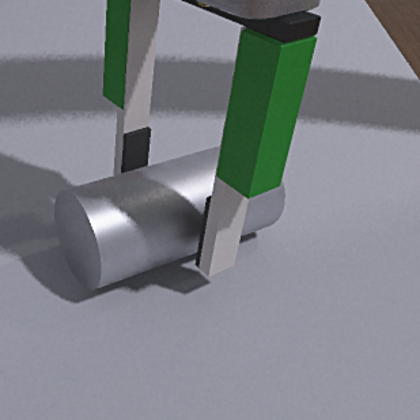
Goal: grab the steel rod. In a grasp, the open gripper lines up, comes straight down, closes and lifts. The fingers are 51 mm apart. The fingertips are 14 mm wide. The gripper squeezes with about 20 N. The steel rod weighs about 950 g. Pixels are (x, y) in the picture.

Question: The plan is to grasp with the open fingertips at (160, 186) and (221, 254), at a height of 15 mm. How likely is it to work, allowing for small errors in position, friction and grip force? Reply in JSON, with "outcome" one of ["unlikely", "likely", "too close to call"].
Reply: {"outcome": "too close to call"}
